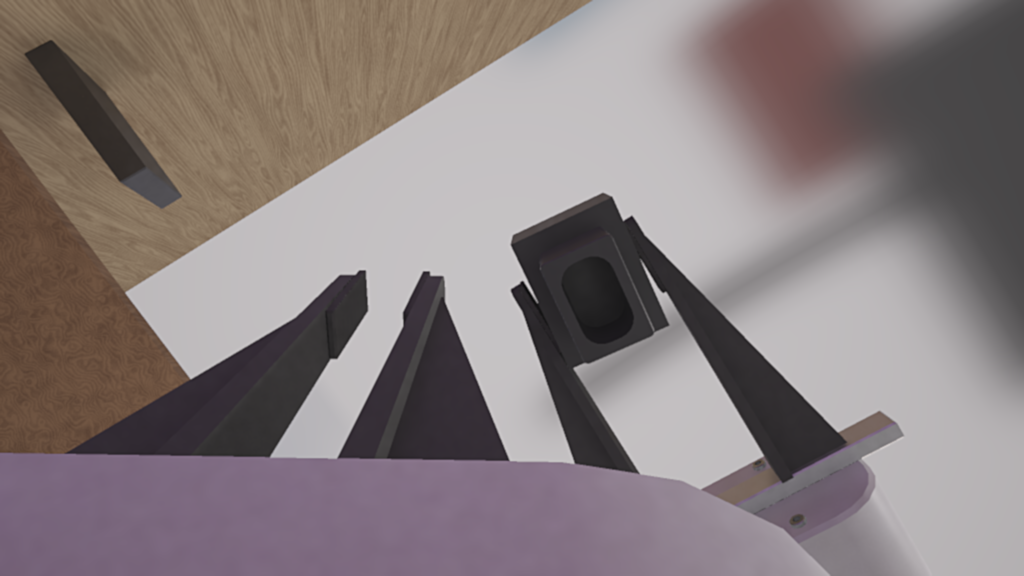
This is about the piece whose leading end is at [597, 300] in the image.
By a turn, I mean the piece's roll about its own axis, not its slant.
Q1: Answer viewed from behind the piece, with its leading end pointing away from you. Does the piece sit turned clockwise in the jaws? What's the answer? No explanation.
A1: No
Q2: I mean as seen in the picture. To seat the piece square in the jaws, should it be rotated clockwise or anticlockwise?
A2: Anticlockwise
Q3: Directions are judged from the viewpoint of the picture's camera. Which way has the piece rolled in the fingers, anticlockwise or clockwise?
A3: Clockwise
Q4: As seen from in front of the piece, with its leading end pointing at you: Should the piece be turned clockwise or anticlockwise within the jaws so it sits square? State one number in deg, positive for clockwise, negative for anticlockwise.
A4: -7
